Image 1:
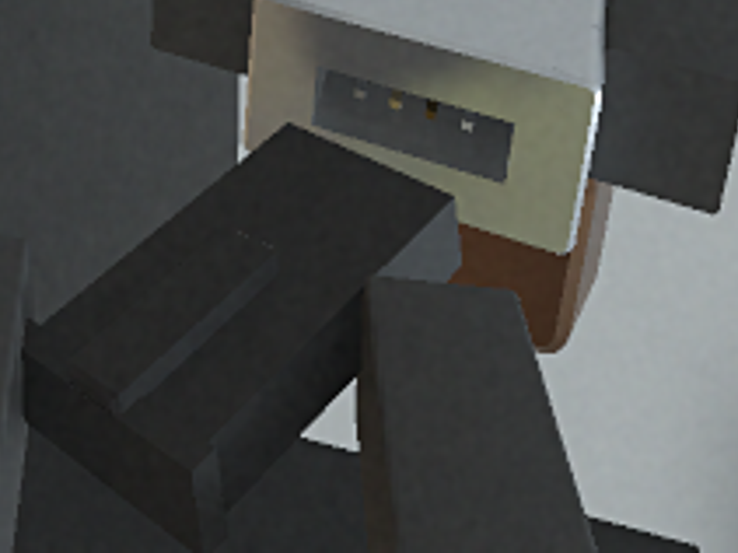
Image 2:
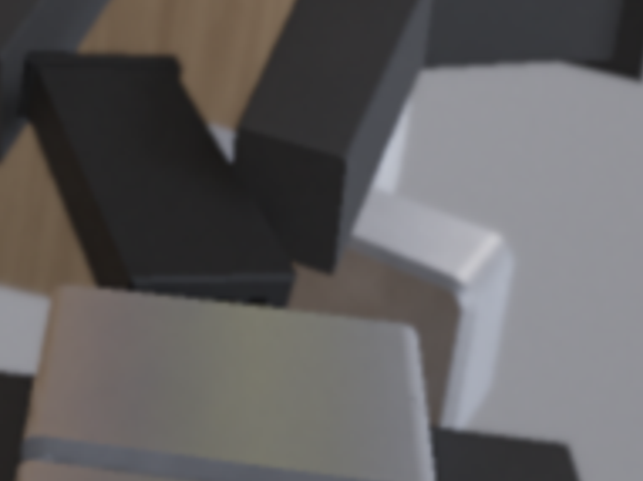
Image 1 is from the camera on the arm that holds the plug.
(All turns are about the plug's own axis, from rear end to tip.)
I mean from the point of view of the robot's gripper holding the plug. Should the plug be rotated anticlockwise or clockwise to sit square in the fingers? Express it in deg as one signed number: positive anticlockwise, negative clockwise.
-10
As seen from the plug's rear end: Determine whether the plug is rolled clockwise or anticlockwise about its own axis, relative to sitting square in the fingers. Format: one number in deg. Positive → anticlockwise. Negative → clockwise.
10
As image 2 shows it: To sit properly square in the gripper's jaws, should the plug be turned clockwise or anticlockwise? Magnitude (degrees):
Anticlockwise, 10 deg
